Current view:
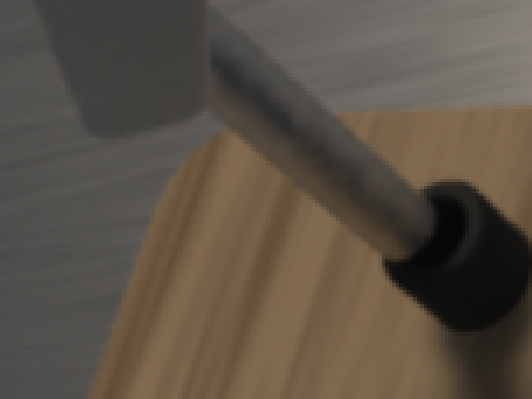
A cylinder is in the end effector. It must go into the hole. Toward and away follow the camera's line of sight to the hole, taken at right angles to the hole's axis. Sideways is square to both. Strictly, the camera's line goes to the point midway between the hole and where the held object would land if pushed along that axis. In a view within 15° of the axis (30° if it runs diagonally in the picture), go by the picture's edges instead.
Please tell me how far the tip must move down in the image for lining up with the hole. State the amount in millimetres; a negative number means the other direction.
-1.0
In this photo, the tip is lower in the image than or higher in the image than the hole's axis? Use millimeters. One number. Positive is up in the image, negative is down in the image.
-1.0
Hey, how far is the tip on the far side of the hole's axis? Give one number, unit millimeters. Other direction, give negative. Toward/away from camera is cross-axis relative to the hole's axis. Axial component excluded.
0.8
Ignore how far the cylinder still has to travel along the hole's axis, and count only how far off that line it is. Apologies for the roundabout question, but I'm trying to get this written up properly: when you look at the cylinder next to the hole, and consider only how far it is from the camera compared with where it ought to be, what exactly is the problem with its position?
It's too far from the camera
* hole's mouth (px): [431, 232]
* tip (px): [404, 227]
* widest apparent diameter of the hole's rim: 78 px
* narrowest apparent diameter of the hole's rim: 56 px
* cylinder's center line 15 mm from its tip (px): [277, 117]
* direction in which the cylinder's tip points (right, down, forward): [0.49, 0.42, 0.77]
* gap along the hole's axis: 1.5 mm
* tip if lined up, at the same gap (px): [419, 222]
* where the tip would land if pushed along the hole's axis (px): [416, 237]
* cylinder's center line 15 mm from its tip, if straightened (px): [277, 117]
